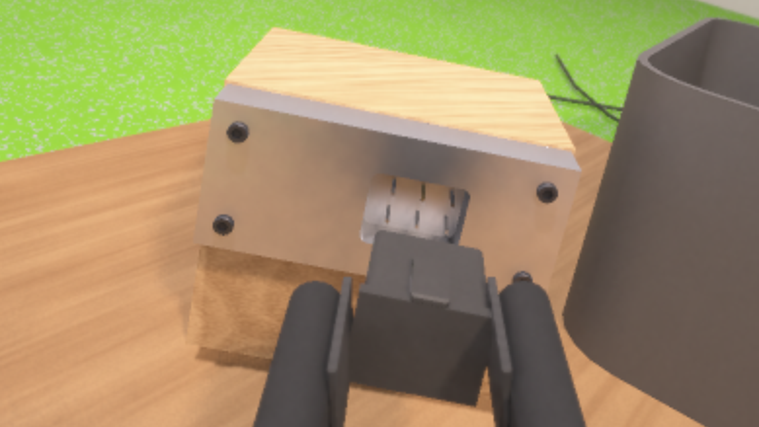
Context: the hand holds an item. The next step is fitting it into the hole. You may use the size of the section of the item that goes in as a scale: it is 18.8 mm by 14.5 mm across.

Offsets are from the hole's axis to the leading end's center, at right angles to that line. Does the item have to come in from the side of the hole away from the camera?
Yes

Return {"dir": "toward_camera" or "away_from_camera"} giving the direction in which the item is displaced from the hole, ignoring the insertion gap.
{"dir": "away_from_camera"}

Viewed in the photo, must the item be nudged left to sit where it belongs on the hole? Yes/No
Yes

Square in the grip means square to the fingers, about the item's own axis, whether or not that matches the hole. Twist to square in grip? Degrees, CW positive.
-11°

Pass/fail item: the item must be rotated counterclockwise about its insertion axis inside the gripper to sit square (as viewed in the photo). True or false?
True

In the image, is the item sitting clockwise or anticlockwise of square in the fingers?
clockwise
